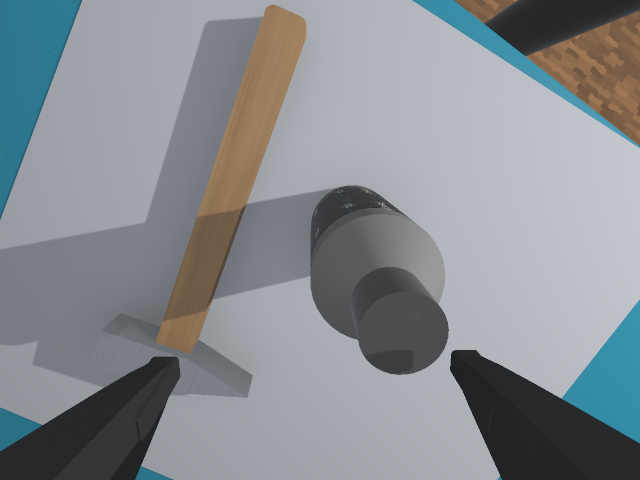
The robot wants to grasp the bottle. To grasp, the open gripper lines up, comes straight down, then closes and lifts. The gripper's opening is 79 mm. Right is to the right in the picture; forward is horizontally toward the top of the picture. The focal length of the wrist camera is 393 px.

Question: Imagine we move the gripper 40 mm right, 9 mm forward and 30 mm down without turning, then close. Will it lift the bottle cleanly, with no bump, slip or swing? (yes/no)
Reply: yes
